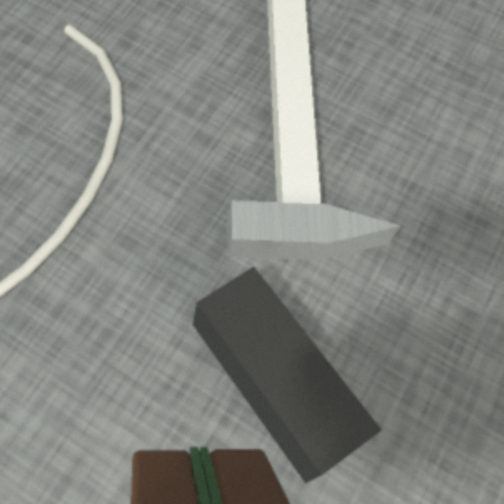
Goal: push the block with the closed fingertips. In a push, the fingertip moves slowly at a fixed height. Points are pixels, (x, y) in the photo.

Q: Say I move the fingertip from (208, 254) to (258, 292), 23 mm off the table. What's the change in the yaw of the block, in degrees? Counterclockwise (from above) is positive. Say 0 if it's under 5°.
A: -16
